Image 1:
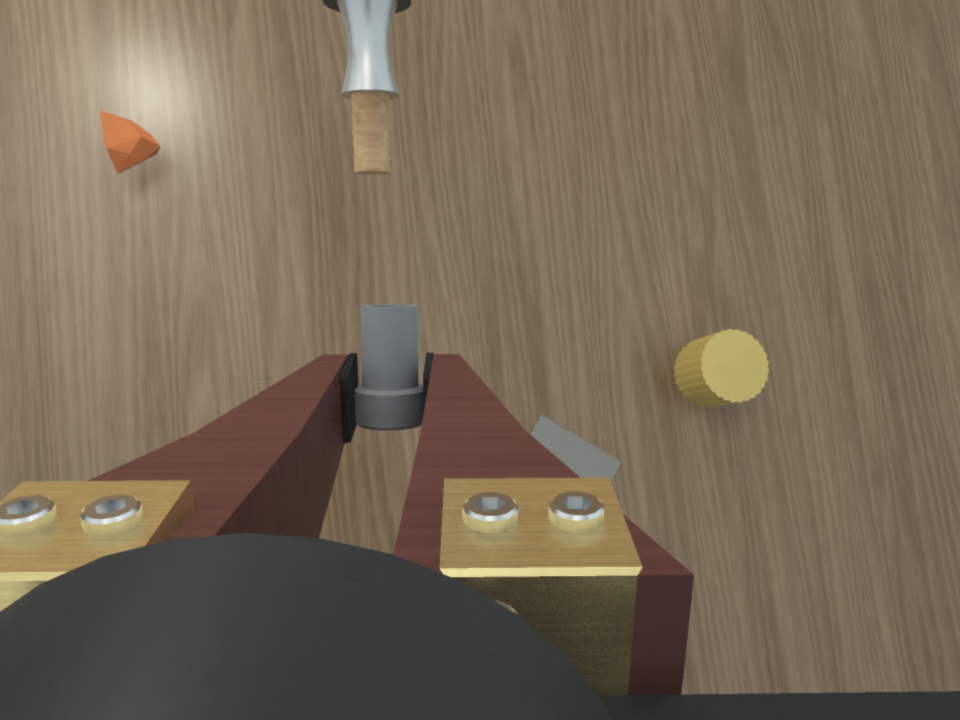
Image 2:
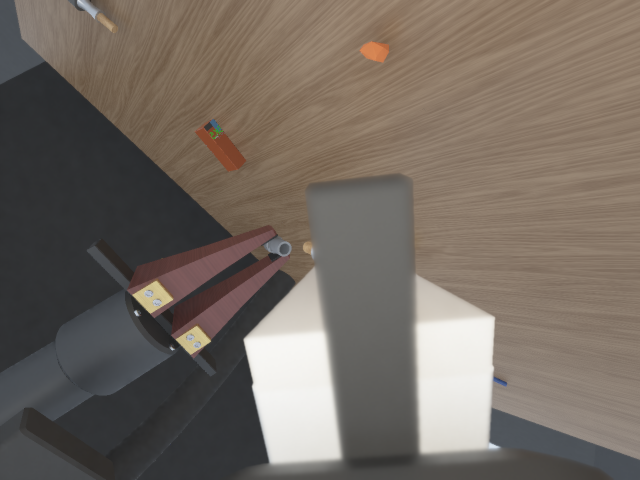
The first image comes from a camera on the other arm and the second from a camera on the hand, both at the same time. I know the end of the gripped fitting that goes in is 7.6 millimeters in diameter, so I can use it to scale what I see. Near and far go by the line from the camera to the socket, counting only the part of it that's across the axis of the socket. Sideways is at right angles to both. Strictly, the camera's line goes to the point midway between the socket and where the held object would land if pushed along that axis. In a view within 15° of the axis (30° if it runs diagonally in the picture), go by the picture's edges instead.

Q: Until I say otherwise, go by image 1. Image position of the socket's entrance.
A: (389, 305)
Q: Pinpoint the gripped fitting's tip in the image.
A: (372, 172)
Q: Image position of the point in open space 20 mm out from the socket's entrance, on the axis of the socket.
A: (387, 203)
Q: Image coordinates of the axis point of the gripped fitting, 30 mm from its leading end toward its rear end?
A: (367, 18)
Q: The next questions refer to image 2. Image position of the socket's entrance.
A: (284, 249)
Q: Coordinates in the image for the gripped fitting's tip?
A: (307, 246)
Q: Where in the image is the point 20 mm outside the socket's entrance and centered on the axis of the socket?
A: (297, 255)
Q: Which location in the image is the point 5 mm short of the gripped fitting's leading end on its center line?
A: (311, 248)
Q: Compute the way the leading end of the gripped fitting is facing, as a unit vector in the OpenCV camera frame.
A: [-0.53, -0.18, 0.83]
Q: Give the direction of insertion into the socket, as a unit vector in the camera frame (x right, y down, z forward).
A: [-0.54, -0.19, 0.82]
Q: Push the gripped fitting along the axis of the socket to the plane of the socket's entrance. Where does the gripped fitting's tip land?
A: (290, 239)
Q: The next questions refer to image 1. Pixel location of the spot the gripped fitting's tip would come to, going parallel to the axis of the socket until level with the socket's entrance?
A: (375, 303)
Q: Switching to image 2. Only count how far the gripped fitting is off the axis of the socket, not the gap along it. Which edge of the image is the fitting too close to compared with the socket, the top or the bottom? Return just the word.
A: top
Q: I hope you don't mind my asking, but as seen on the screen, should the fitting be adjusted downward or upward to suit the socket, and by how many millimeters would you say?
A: Downward, 8.1 mm
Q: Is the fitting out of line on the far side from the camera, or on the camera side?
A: On the far side from the camera, 0.7 mm.
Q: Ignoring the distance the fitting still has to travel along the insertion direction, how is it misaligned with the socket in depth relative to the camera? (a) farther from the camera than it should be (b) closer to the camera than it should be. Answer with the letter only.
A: a
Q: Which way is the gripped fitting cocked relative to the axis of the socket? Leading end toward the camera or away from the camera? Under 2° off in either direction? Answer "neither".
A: neither
